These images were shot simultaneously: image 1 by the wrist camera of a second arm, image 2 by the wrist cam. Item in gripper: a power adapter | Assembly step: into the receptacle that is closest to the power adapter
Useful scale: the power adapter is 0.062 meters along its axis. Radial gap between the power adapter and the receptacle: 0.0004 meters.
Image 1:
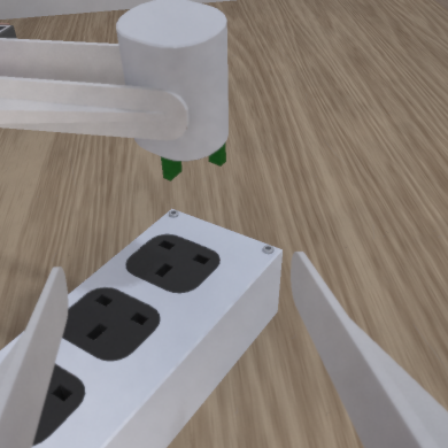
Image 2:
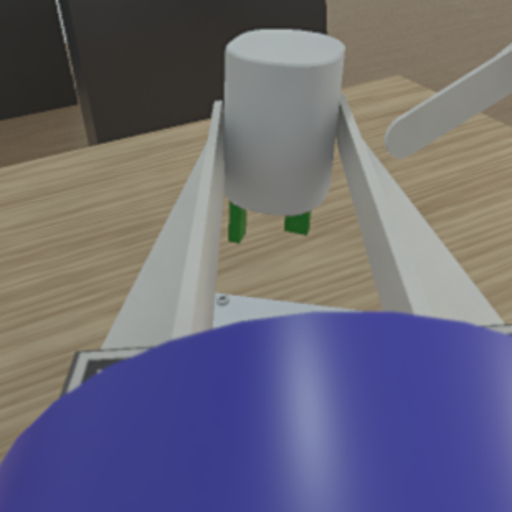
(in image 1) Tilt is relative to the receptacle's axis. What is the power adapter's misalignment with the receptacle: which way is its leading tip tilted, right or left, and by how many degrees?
Right, 1.7 degrees
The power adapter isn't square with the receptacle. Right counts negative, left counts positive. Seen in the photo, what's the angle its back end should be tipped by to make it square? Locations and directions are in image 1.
-1.7°
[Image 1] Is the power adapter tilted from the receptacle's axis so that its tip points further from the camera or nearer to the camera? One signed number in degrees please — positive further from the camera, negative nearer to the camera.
+7.0
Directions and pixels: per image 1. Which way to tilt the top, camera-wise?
Away from the camera.
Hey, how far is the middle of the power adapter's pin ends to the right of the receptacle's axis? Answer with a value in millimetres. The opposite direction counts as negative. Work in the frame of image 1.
+8.3
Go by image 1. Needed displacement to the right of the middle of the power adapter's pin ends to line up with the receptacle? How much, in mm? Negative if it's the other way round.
-8.3
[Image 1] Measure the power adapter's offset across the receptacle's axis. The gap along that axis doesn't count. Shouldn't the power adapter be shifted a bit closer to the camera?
No
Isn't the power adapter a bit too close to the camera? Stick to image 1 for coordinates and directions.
Yes
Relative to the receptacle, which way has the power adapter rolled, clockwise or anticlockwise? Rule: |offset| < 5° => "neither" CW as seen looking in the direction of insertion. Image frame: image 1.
neither
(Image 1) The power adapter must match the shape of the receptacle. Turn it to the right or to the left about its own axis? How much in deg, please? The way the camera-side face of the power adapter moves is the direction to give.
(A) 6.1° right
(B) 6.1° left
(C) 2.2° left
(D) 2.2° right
D
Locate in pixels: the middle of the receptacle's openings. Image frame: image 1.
(172, 261)
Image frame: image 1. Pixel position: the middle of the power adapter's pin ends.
(183, 166)
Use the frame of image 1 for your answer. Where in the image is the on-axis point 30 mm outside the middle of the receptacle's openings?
(168, 213)
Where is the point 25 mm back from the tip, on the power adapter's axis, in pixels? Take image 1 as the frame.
(179, 115)
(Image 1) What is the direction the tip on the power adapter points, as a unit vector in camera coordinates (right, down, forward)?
[0.09, 0.66, 0.75]
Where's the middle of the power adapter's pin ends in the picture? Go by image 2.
(274, 226)
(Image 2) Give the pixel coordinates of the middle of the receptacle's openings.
(278, 381)
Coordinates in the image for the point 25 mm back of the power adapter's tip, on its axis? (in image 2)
(279, 159)
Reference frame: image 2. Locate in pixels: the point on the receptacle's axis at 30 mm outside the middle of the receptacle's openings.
(272, 316)
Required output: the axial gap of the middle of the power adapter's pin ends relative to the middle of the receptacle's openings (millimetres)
58.6
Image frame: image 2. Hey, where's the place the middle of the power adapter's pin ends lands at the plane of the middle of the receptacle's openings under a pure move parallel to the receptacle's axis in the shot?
(285, 358)
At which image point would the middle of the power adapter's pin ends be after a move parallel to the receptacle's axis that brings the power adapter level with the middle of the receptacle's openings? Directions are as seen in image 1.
(189, 269)
